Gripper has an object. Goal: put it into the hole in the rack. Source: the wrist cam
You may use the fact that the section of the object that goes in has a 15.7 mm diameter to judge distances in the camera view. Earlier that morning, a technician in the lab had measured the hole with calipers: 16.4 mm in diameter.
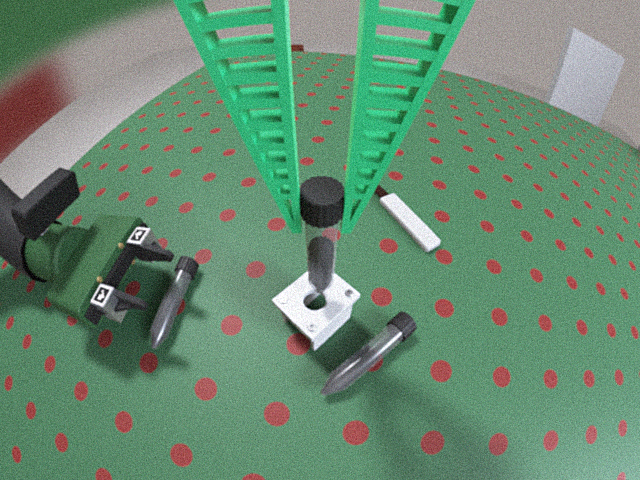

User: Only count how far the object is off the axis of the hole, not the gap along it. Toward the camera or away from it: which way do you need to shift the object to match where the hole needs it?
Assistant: Toward

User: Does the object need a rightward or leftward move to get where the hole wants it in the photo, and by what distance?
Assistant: Leftward, 4.3 mm

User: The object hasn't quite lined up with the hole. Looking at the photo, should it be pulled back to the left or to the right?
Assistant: It should be pulled back to the left.
